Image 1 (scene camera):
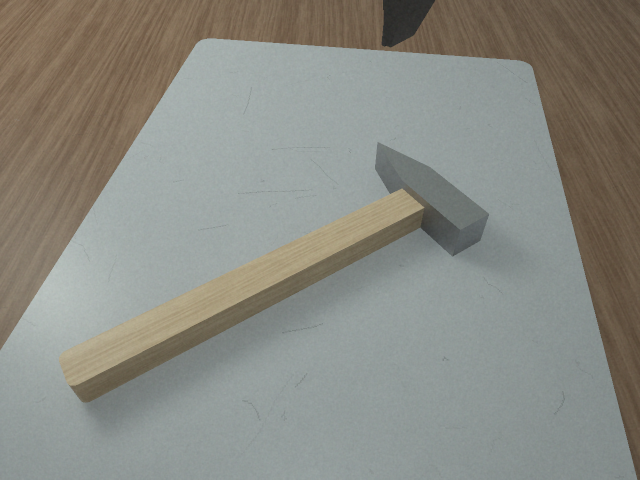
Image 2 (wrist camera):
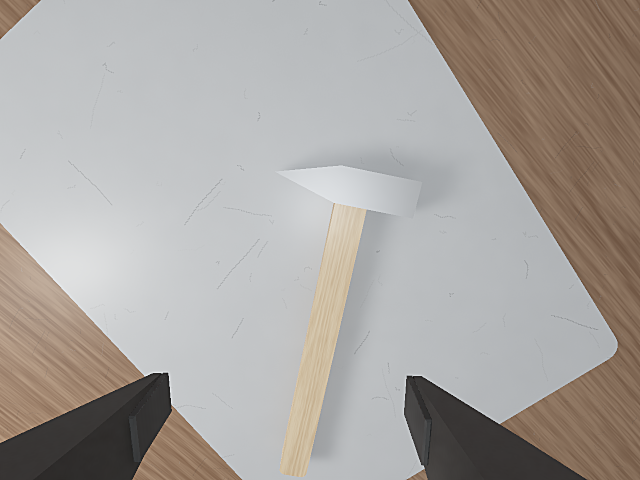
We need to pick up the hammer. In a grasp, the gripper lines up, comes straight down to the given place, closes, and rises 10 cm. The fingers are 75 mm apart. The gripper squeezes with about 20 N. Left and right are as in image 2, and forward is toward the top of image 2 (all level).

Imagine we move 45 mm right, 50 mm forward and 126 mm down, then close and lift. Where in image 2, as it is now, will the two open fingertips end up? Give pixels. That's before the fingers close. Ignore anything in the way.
[316, 201] and [430, 202]

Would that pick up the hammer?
No.
